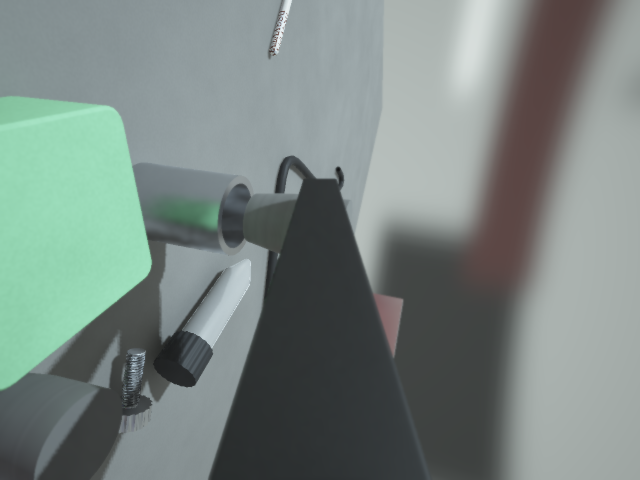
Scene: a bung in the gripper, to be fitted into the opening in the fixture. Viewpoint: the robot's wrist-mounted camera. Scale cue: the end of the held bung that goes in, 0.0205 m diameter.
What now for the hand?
It's lined up and straight, so guide it straight in.
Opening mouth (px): (237, 216)
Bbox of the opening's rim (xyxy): [221, 183, 251, 248]
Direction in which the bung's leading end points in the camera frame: [-0.96, -0.19, 0.19]
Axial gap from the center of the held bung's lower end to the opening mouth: 5 mm
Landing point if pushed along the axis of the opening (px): (238, 215)
